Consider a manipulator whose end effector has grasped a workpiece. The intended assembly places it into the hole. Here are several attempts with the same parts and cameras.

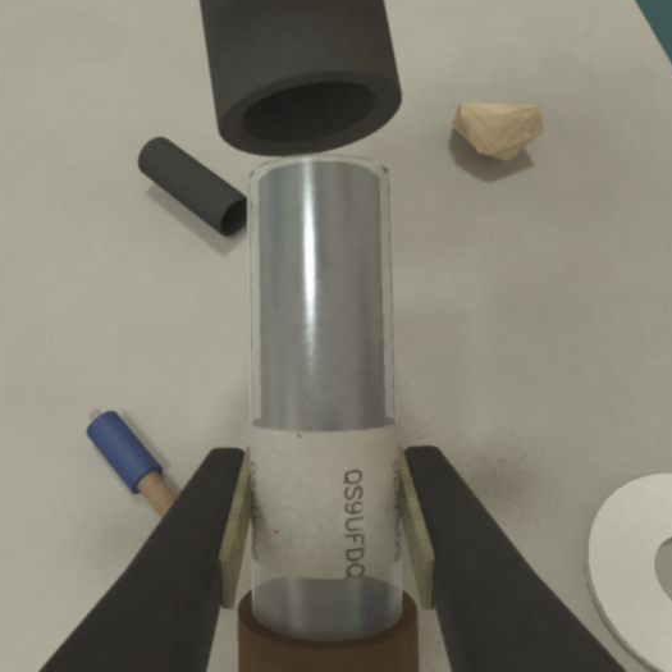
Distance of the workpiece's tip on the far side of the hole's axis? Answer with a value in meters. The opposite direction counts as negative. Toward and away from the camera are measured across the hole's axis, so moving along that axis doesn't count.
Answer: -0.0071
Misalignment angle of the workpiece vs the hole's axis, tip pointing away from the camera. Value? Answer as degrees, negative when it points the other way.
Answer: -4.2
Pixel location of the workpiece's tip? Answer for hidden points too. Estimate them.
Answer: (318, 172)

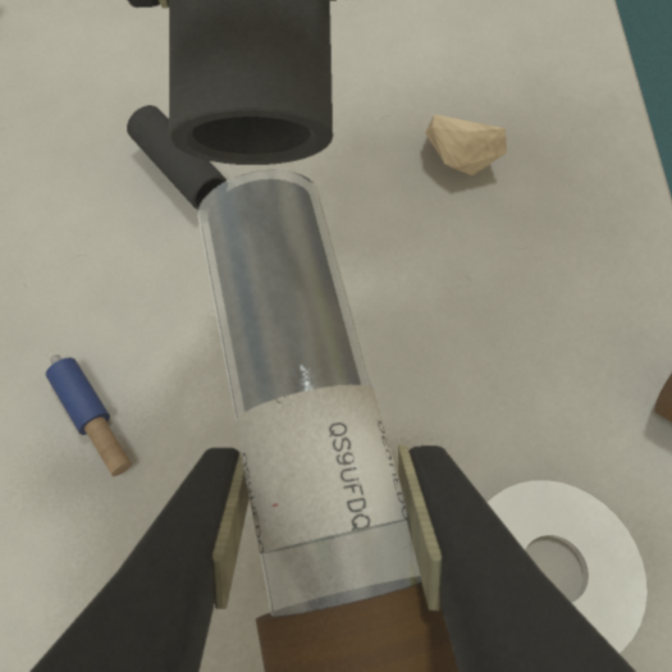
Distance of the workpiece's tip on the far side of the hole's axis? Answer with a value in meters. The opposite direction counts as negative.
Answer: -0.0071
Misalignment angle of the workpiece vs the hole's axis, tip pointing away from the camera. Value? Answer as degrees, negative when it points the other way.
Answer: 18.9
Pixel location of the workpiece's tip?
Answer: (258, 203)

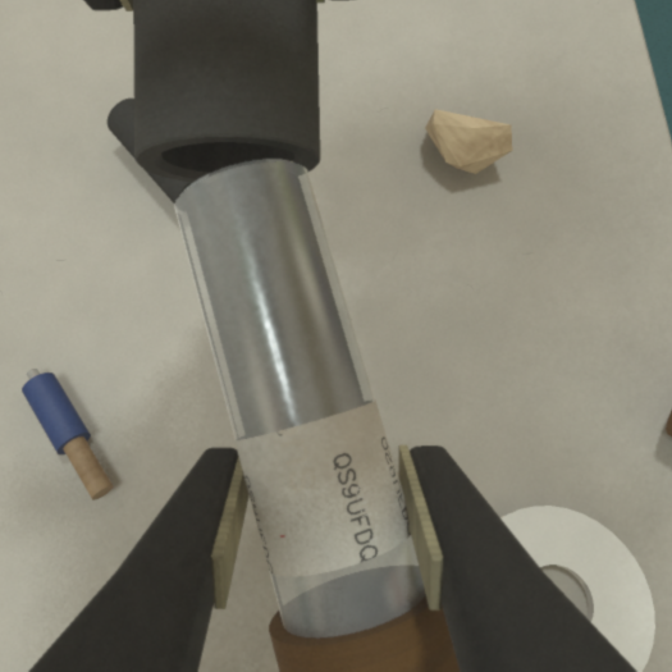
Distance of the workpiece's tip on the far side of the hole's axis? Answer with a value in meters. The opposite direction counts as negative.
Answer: -0.0063
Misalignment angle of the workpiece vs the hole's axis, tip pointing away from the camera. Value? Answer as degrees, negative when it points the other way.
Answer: 7.5
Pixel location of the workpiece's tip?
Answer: (240, 187)

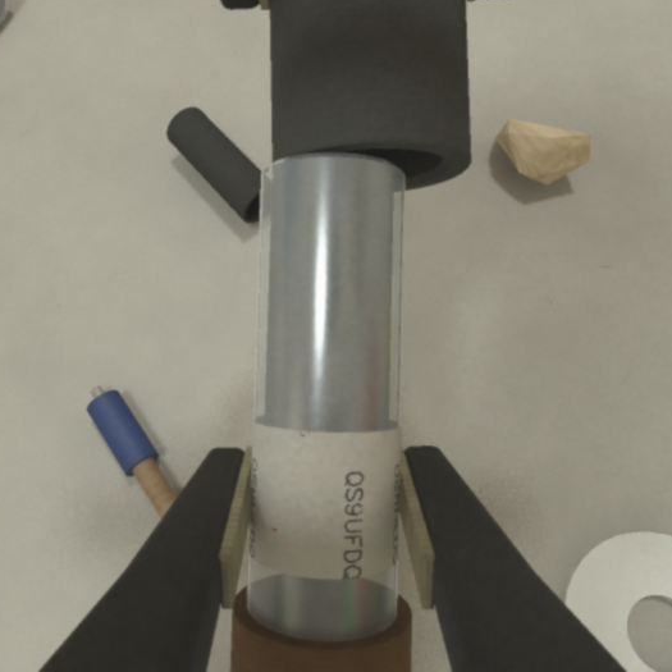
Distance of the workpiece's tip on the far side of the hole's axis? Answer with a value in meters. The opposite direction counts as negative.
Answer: -0.0037
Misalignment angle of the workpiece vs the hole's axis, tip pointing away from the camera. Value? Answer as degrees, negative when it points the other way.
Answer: 0.3
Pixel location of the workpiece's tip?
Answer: (332, 172)

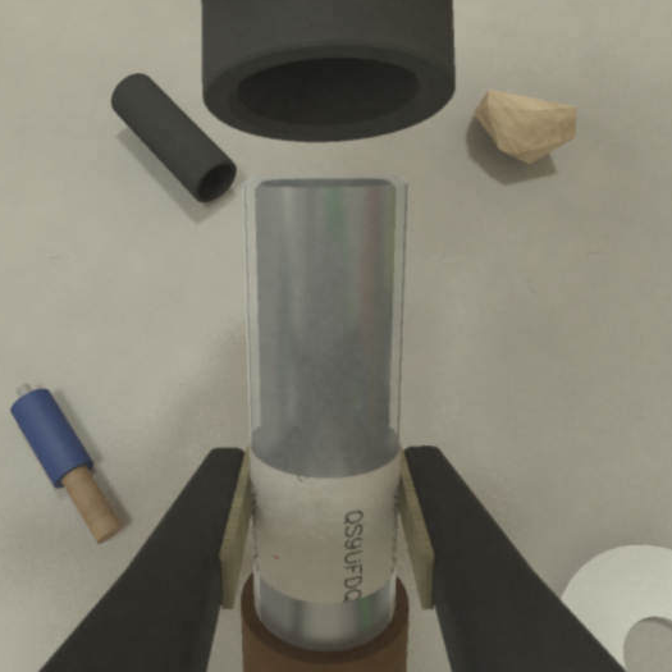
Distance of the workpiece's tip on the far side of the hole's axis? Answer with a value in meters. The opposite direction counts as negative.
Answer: 0.0053
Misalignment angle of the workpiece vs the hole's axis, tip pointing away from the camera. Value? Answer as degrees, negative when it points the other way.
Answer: -17.5
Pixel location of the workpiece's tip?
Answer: (325, 175)

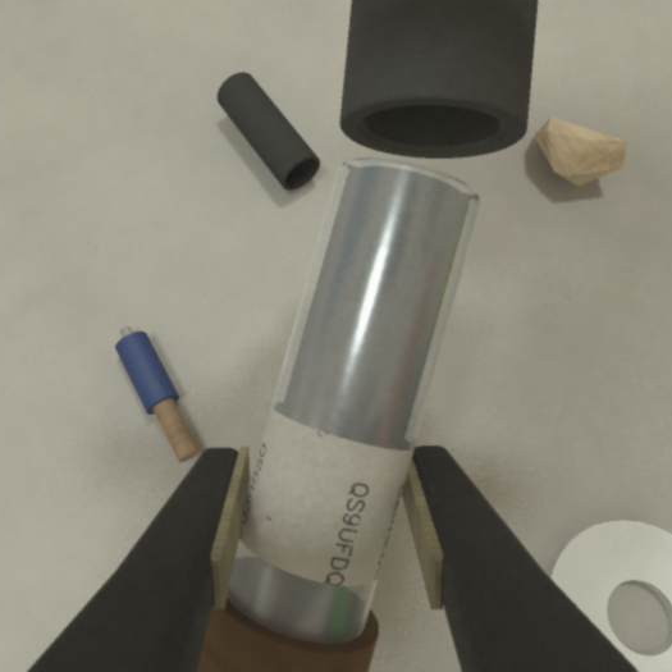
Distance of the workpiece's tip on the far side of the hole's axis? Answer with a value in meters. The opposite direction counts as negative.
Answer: -0.0134
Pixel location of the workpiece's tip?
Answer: (409, 181)

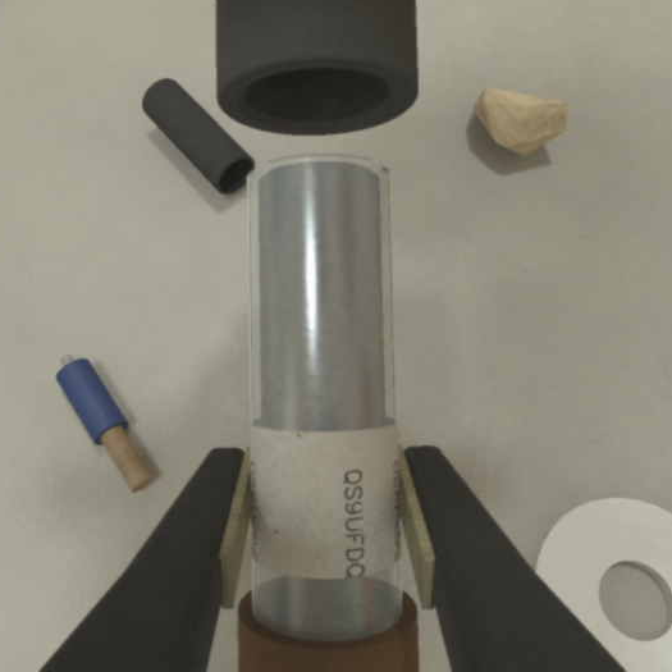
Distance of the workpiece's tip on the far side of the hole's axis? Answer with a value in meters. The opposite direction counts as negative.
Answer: 0.0000
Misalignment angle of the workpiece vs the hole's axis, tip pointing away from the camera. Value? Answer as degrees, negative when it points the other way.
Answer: 0.0
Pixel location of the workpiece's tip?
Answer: (318, 172)

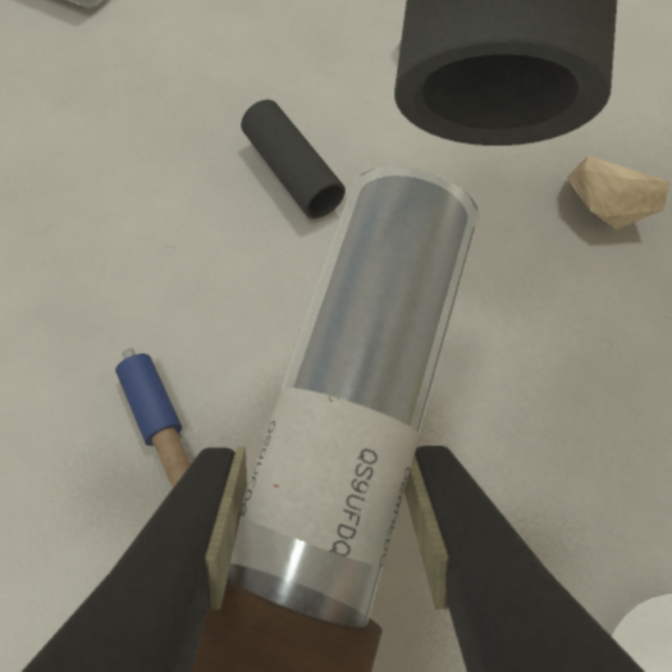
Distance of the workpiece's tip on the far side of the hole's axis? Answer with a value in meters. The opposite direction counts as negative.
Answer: 0.0124
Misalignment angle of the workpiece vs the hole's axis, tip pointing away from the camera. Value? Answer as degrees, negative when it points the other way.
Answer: 8.7
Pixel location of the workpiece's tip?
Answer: (415, 199)
